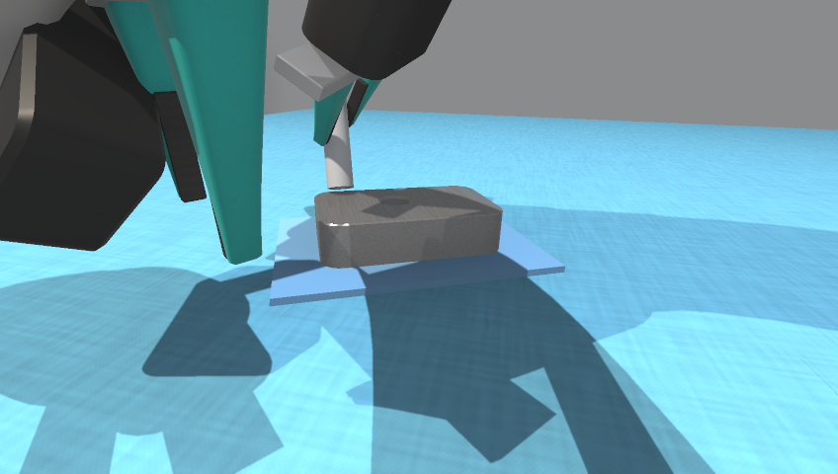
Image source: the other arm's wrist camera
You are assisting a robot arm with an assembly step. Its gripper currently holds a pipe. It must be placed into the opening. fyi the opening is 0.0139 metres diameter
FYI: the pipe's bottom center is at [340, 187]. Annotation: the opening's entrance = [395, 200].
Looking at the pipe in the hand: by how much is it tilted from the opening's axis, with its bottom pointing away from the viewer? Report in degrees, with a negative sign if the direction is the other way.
-21
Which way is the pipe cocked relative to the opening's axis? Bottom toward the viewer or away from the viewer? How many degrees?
toward, 21°
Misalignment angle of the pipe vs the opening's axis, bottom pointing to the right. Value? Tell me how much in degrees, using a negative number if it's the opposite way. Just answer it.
3
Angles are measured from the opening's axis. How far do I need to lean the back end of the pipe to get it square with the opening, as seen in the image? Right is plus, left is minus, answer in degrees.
3°
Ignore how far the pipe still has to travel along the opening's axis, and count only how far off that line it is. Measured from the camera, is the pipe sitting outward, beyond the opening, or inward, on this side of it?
Outward
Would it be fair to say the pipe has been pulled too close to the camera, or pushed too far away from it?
pushed
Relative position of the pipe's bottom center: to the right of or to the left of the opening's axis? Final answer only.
left
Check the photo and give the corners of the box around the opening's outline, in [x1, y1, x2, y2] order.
[380, 196, 409, 204]
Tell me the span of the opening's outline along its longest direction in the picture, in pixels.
30 px
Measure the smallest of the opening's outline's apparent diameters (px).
8 px
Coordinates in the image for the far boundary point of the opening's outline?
[394, 196]
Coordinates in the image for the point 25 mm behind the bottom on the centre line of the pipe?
[336, 136]
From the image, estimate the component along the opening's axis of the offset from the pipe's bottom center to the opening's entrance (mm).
2.4 mm
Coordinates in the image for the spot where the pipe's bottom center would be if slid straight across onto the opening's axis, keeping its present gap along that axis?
[395, 195]
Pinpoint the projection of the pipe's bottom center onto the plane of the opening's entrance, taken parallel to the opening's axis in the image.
[340, 192]
